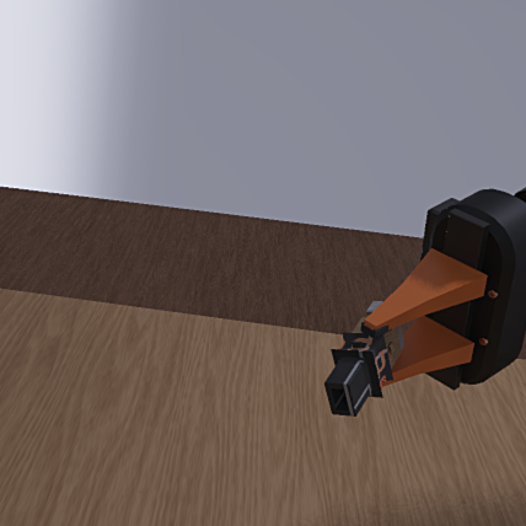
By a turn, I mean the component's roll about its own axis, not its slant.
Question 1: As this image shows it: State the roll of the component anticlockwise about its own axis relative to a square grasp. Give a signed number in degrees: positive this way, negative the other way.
+16.6
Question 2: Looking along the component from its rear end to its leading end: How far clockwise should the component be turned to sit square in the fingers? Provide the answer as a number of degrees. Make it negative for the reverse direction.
-16.6
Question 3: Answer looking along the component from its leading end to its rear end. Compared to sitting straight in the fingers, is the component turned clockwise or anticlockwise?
anticlockwise
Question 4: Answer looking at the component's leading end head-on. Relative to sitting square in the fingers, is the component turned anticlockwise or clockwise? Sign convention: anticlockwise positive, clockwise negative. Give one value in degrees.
+16.6
